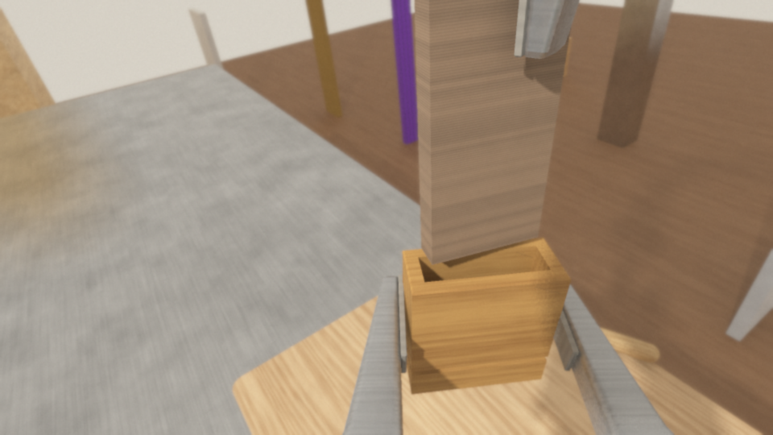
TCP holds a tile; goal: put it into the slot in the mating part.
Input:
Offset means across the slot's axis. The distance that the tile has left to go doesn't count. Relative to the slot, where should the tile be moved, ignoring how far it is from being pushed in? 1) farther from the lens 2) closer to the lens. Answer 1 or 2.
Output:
2

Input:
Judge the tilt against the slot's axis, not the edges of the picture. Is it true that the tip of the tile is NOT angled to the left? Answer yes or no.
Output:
yes

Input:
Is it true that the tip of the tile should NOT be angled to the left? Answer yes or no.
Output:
no

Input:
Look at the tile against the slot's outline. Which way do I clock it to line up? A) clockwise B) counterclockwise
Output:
A

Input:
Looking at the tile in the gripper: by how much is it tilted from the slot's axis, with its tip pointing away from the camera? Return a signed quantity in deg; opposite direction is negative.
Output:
-1

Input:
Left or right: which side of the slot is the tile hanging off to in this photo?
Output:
left

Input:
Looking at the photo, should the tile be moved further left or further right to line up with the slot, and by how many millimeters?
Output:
Further right, 1 mm
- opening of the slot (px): (482,263)
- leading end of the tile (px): (479,243)
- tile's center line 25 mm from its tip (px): (486,147)
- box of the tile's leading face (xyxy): [421, 223, 537, 265]
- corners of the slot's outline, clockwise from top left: (418,257), (536,246), (551,269), (424,282)
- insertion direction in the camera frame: [0.03, 0.81, 0.58]
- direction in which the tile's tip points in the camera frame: [0.07, 0.83, 0.55]
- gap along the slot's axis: 3 mm
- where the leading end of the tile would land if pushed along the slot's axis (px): (478,252)
